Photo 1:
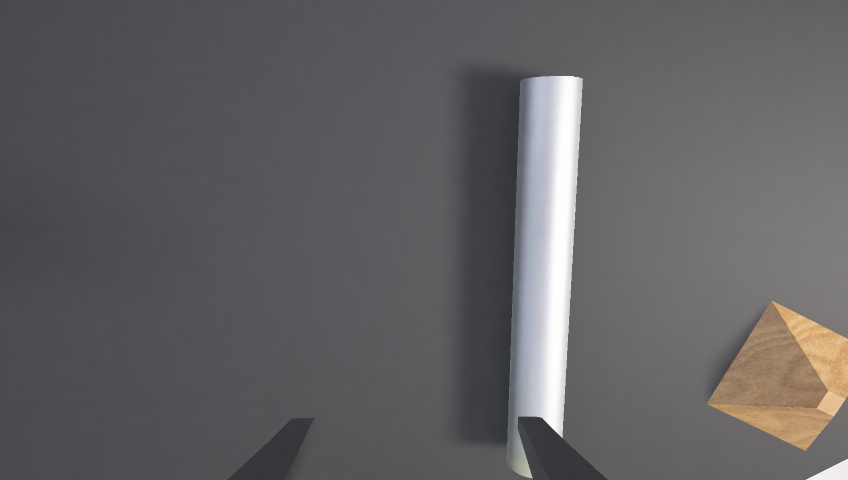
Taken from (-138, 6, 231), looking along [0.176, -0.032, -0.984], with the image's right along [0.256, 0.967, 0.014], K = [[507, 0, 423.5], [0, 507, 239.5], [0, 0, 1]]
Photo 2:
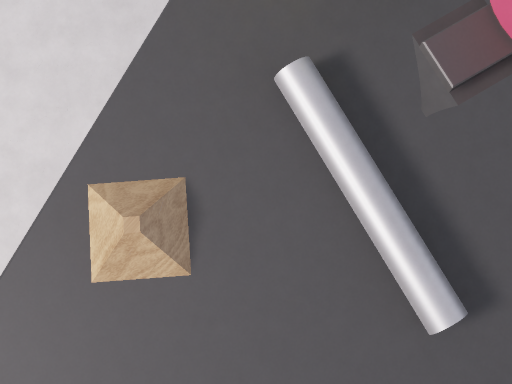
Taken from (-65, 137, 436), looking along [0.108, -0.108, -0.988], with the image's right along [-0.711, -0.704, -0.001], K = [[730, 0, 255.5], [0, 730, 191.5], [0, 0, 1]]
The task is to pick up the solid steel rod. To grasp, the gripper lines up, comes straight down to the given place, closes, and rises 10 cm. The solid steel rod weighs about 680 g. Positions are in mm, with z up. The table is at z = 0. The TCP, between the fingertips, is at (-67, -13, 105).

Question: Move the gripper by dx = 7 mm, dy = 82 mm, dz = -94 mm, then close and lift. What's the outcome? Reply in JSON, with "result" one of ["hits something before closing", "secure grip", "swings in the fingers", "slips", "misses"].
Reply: {"result": "hits something before closing"}

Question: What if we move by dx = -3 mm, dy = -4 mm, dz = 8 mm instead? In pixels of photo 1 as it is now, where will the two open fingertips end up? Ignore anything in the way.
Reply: (290, 433) and (506, 431)

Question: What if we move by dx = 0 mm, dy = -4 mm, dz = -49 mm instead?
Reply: (330, 354) and (480, 353)

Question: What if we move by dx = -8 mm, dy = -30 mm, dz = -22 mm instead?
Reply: (228, 386) and (404, 385)

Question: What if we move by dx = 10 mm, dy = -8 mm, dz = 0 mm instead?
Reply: (296, 461) and (496, 460)

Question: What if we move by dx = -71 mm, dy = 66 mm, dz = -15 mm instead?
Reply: (483, 102) and (685, 103)

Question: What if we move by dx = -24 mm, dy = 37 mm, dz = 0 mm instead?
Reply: (425, 307) and (635, 307)
